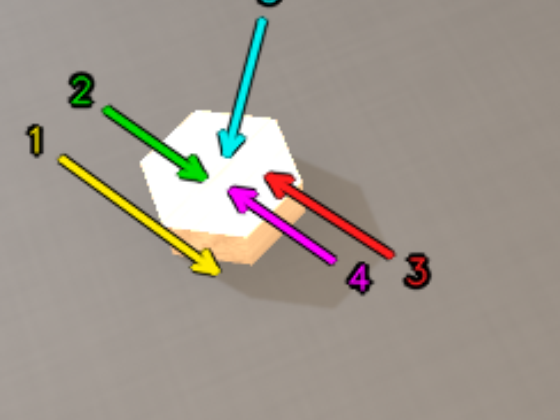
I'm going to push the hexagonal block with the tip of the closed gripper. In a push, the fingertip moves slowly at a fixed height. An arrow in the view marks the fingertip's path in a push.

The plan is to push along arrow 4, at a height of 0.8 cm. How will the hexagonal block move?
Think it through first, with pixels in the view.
The push goes from [332, 260] to [233, 191].
In the view, it goes mostly left.
The center of mass is at [224, 186].
The push's line passes through the center of mass.
Pushing left, through the center of mass, slides it with almost no turn.
Answer: It slides along with almost no turn.
